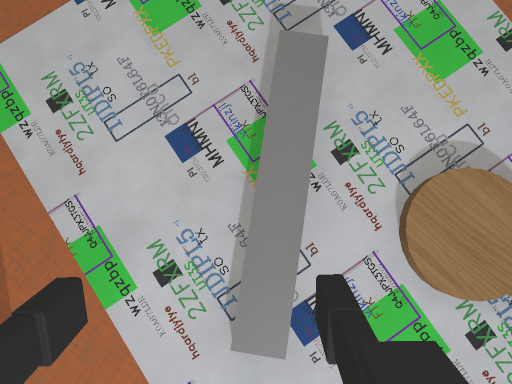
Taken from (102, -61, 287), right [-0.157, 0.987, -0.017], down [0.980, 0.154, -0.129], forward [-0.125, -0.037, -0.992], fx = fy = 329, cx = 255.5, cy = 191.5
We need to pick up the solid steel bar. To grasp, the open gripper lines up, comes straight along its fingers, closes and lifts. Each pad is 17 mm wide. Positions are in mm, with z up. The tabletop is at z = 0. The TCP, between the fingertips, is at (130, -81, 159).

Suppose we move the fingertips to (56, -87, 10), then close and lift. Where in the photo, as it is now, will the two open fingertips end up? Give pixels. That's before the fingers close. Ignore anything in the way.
(189, 176) and (291, 175)

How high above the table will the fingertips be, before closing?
10 mm

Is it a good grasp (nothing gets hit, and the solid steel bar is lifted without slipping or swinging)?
No

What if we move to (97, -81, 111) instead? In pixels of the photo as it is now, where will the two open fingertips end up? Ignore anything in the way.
(146, 219) and (309, 217)
